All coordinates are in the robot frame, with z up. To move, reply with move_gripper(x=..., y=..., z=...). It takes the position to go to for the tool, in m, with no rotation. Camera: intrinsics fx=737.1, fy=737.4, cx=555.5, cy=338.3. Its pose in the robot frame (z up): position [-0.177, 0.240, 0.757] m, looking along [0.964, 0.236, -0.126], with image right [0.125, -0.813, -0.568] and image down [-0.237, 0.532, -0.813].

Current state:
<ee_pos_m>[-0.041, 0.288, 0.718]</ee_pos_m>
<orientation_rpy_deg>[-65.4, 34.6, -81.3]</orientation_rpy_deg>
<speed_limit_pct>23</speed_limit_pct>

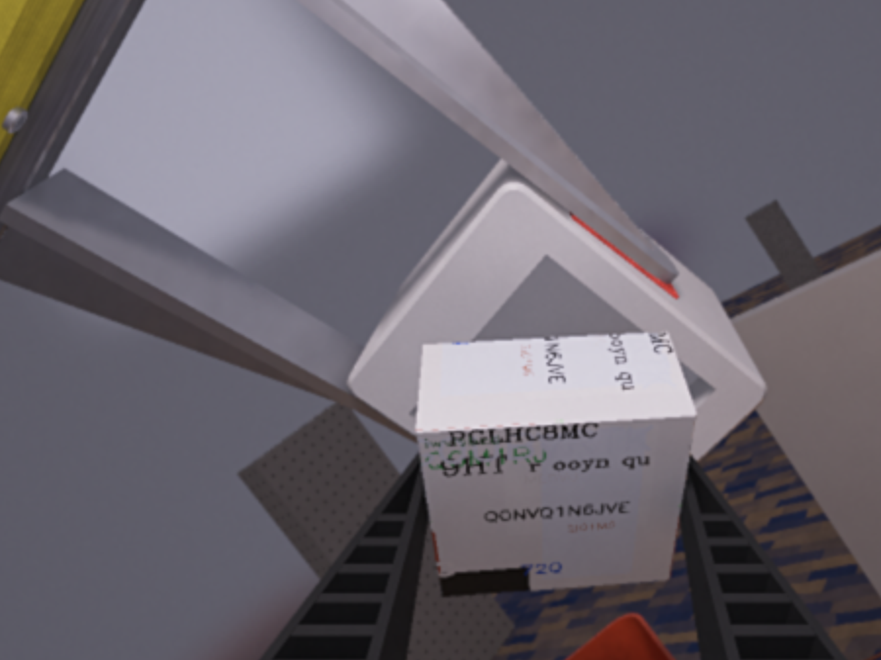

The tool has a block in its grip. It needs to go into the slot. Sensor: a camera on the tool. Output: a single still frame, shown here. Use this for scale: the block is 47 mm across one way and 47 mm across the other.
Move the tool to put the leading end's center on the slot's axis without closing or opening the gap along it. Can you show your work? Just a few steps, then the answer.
Now at [-0.041, 0.288, 0.718]
Move by [0.000, -0.002, -0.002]
x: -0.041 + 0.000 = -0.041
y: 0.288 - 0.002 = 0.286
z: 0.718 - 0.002 = 0.716
So: move_gripper(x=-0.041, y=0.286, z=0.716)
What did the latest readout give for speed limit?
23%
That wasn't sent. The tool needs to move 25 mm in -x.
move_gripper(x=-0.066, y=0.288, z=0.718)
